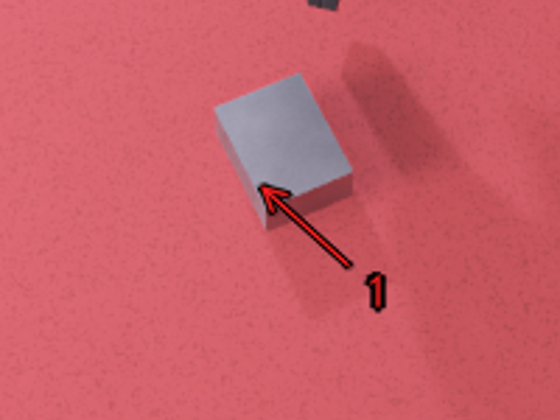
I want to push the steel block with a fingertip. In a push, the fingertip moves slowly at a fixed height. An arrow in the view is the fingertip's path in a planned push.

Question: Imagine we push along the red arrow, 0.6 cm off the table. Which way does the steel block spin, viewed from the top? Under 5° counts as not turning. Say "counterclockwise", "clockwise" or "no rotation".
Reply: clockwise
